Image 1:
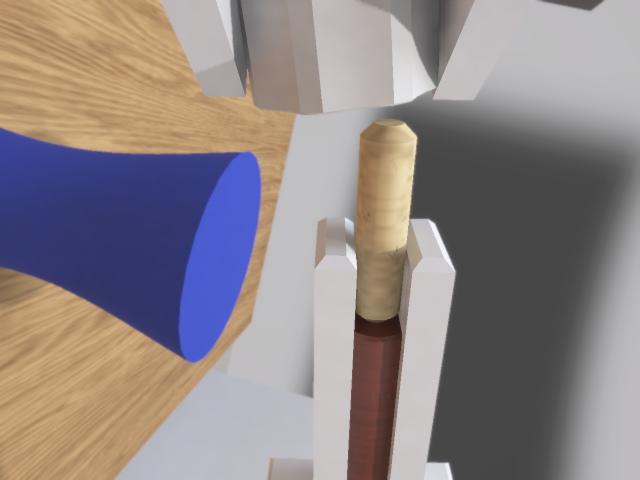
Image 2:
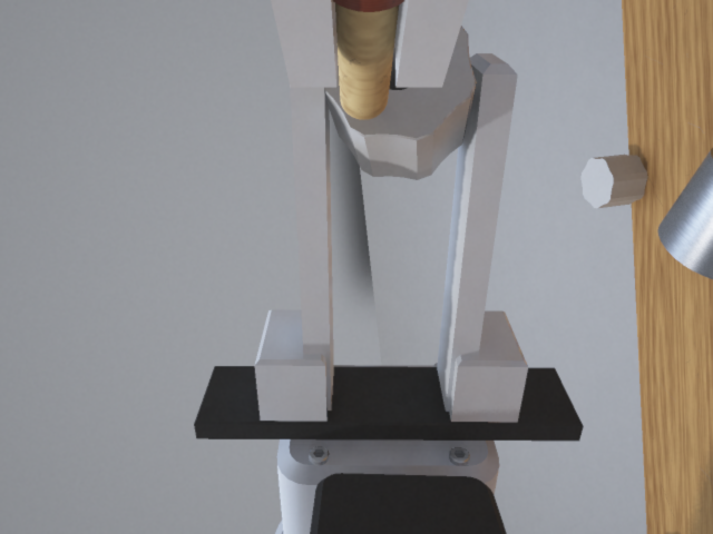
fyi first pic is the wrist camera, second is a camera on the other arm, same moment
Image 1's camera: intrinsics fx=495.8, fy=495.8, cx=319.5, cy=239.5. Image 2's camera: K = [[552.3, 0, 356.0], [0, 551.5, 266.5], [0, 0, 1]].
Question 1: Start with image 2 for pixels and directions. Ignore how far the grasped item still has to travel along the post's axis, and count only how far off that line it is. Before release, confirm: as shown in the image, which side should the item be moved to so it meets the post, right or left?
Left
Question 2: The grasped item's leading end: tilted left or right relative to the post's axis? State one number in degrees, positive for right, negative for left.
-6.6
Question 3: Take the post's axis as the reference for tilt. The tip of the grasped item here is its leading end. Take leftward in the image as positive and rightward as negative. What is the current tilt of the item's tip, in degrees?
6.6°
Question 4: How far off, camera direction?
8.5 mm too far from the camera.
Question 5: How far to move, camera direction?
8.5 mm toward the camera.
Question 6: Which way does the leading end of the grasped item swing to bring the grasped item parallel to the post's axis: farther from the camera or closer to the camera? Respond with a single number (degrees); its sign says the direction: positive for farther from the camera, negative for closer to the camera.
0.8
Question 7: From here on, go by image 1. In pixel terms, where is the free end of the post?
(389, 122)
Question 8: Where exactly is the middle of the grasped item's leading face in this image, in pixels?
(344, 93)
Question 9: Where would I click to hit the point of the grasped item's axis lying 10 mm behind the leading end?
(339, 23)
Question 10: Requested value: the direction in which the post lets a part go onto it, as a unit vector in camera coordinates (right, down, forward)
[-0.01, 0.89, 0.45]
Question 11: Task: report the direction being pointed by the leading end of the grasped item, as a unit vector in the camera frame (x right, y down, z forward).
[0.11, 0.89, 0.44]
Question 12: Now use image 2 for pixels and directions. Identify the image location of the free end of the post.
(363, 103)
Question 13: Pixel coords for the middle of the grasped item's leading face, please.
(397, 68)
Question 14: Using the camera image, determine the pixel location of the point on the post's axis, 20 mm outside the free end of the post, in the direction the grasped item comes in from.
(362, 148)
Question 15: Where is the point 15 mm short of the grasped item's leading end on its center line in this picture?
(400, 107)
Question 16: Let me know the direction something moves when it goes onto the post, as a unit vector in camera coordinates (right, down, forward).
[0.00, -0.19, -0.98]
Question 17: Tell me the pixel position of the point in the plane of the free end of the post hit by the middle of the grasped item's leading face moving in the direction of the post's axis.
(399, 61)
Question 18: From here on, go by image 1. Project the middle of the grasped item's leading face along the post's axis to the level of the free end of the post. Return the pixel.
(344, 109)
